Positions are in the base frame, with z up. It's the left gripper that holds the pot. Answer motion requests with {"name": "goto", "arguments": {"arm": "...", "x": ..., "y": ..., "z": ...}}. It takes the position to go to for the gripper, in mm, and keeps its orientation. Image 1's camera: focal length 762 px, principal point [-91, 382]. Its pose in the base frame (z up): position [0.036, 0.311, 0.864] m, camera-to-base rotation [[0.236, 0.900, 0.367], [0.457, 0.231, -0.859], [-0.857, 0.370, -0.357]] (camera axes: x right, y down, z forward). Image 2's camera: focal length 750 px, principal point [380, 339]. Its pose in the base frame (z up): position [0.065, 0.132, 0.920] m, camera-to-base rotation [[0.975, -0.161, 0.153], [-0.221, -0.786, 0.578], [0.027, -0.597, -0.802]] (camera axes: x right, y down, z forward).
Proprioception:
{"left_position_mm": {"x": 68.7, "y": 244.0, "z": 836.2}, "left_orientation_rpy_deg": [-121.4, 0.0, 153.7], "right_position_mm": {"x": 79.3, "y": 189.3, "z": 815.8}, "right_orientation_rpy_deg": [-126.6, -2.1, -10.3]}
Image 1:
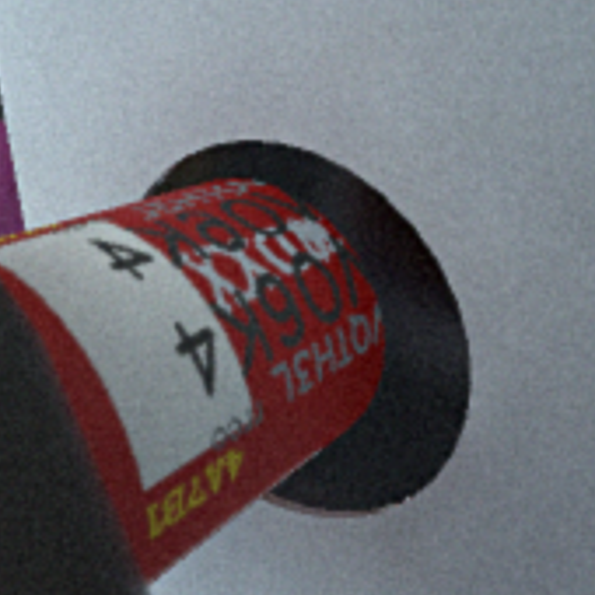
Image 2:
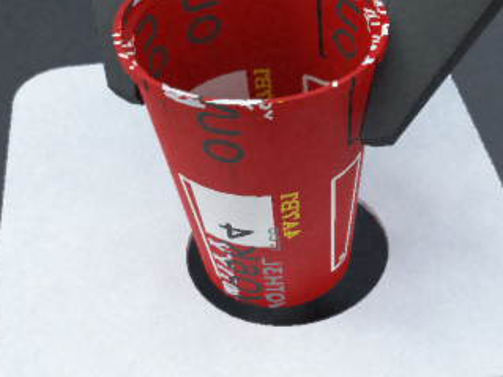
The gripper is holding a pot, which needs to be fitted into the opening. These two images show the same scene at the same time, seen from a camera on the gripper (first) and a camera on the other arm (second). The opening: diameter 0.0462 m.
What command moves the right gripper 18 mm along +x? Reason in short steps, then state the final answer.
Now at {"x": 79.3, "y": 189.3, "z": 815.8}
Move by {"x": 18.0, "y": 0.0, "z": 0.0}
x: 79.3 + 18.0 = 97.3
y: 189.3 + 0.0 = 189.3
z: 815.8 + 0.0 = 815.8
Answer: {"name": "goto", "arguments": {"arm": "right", "x": 97.3, "y": 189.3, "z": 815.8}}
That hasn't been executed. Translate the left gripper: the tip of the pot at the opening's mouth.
{"name": "goto", "arguments": {"arm": "left", "x": 71.3, "y": 245.2, "z": 835.9}}
